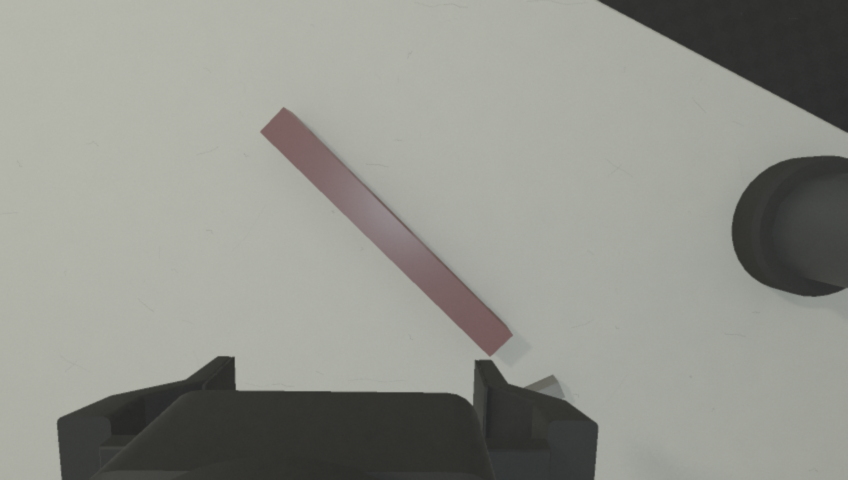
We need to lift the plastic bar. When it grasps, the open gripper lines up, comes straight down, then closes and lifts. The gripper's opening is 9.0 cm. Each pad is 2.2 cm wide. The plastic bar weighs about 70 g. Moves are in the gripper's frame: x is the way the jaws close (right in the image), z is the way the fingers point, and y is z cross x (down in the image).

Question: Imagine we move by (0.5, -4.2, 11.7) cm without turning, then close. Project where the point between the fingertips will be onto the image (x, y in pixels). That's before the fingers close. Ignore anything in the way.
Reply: (387, 238)

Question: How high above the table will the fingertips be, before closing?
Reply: 0.9 cm

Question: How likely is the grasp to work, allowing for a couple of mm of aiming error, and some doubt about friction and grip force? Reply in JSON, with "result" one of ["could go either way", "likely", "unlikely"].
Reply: {"result": "likely"}
